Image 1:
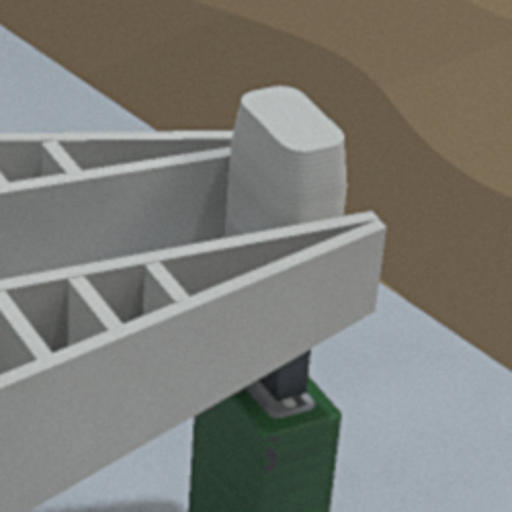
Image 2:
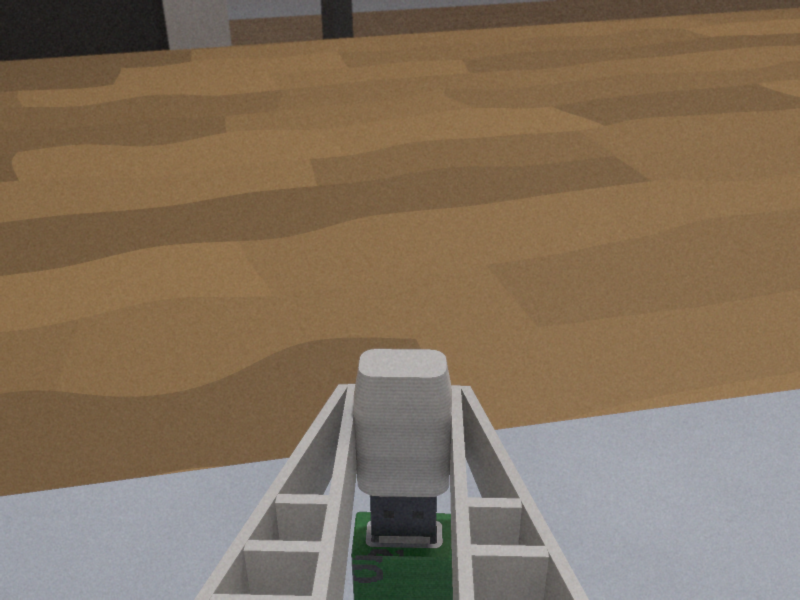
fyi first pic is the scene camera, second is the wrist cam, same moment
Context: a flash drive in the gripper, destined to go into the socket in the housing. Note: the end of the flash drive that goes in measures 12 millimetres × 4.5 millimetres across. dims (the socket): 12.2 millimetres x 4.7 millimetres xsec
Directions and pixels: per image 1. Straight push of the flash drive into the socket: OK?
Yes. It's lined up and straight, so push it straight in.
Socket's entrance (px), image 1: (269, 382)
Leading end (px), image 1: (269, 372)
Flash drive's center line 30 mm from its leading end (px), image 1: (287, 172)
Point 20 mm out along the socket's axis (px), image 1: (280, 253)
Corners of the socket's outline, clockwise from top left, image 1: (230, 360), (262, 351), (308, 404), (276, 414)
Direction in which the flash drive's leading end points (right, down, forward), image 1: [-0.11, 0.74, 0.67]
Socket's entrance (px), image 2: (404, 533)
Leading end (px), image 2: (403, 528)
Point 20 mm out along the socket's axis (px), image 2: (403, 451)
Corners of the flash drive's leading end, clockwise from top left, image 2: (372, 518), (436, 519), (436, 537), (371, 536)
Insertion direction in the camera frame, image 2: [0.01, 0.87, 0.50]
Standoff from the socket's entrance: 1.5 mm
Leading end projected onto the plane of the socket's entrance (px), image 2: (403, 533)
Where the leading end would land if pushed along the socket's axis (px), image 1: (268, 382)
